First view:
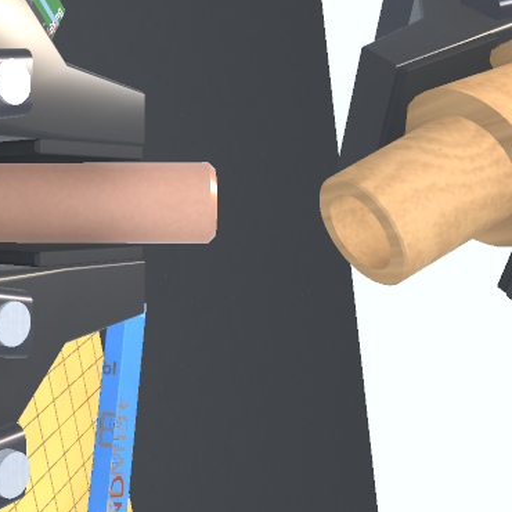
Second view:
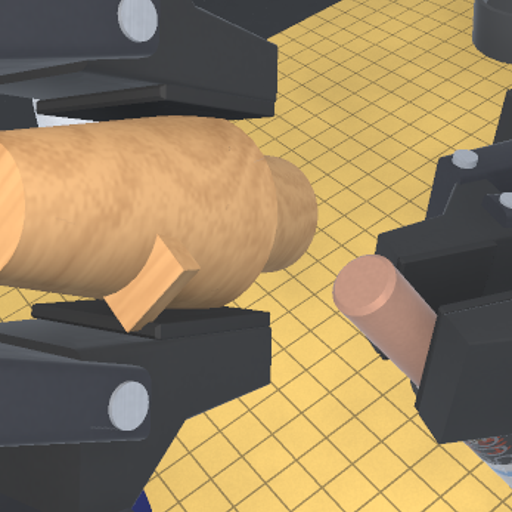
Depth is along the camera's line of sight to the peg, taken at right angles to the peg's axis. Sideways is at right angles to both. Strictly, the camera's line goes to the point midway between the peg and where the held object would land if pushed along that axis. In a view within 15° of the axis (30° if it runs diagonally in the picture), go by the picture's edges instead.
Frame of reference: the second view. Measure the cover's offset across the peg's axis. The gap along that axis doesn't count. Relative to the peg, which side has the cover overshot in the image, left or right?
Left

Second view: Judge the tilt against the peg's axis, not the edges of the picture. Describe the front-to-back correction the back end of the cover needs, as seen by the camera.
Leaning away from the camera

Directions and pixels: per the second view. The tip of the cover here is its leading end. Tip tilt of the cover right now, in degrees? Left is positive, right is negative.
-19.7°

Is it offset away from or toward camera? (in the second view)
Away

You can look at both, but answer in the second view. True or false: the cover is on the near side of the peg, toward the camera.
False
